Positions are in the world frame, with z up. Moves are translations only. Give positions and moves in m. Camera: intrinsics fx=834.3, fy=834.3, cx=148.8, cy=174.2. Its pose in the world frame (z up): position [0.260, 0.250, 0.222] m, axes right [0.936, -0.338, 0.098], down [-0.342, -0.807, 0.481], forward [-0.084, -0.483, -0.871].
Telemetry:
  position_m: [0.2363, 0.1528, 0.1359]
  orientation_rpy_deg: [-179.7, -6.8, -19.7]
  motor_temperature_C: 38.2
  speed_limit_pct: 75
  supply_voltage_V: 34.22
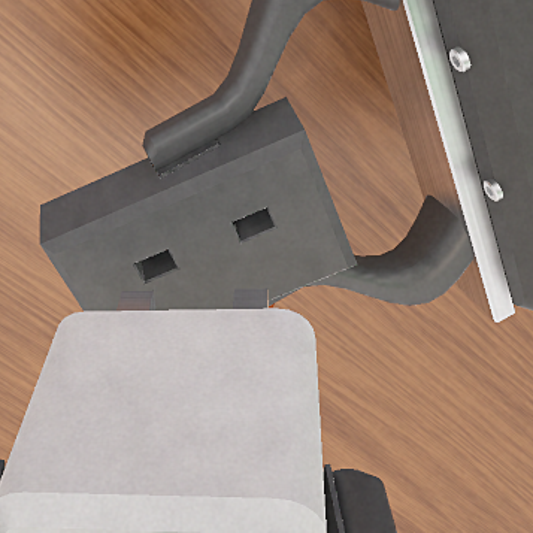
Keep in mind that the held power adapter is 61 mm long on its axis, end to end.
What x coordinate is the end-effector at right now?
0.2363 m
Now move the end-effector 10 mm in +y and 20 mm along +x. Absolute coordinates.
[0.2563, 0.1628, 0.1359]
